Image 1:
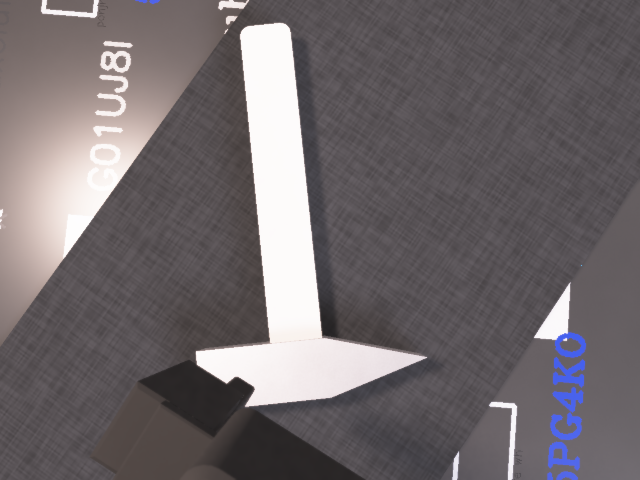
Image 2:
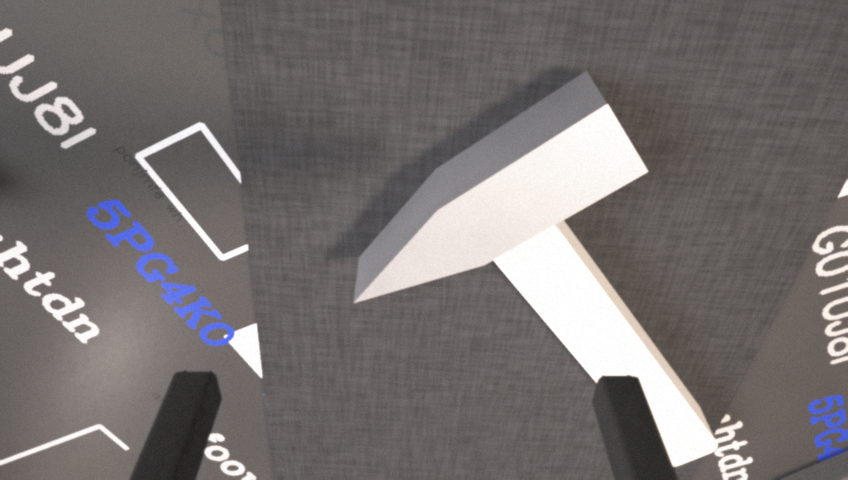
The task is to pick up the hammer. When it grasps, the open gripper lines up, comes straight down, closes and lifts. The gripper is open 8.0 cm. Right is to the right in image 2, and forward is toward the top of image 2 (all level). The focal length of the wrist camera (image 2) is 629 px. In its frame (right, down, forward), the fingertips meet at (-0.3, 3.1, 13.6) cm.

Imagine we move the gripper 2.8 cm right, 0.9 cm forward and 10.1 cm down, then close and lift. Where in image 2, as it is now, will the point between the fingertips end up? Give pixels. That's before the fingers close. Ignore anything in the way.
(492, 136)

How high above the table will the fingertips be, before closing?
0.9 cm

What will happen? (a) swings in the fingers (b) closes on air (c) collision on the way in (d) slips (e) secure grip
c

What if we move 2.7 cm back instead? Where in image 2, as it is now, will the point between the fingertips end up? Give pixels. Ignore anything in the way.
(409, 459)

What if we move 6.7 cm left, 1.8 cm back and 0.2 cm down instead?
(122, 430)
